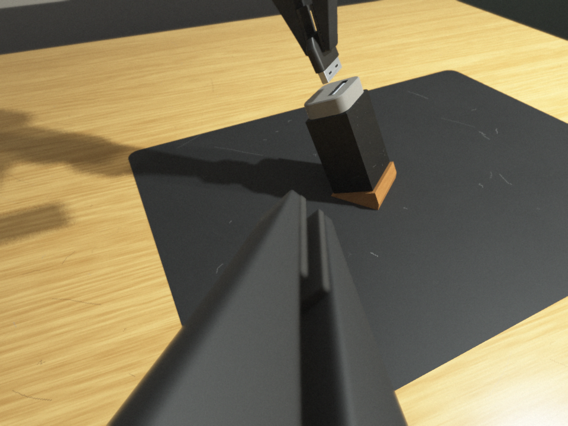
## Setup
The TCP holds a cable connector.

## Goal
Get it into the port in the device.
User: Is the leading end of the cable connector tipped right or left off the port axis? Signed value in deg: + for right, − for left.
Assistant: 4
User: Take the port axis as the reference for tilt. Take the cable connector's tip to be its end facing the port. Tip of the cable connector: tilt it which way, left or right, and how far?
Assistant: 4° to the left
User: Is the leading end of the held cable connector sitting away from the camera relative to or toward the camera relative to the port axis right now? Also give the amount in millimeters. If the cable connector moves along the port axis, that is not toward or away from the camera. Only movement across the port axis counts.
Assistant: Can't tell exactly from this view: somewhere between 4 mm toward and 9 mm away. A closer look or another angle would help.
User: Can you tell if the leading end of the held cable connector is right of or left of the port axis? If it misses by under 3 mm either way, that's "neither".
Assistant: neither
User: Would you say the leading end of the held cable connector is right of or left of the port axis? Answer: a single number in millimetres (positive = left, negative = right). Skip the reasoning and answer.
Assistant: 1
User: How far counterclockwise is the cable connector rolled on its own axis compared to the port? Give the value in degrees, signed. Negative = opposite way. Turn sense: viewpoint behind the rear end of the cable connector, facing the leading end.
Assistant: 0
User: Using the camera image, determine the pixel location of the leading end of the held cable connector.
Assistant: (332, 75)
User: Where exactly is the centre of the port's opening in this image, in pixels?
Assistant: (338, 87)
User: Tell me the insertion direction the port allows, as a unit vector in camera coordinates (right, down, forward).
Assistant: [0.39, 0.80, 0.46]
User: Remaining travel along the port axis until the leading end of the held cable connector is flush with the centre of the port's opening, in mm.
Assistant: 10 mm
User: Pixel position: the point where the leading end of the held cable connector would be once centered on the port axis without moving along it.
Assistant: (333, 74)
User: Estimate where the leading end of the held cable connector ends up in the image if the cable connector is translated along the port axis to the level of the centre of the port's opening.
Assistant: (337, 88)
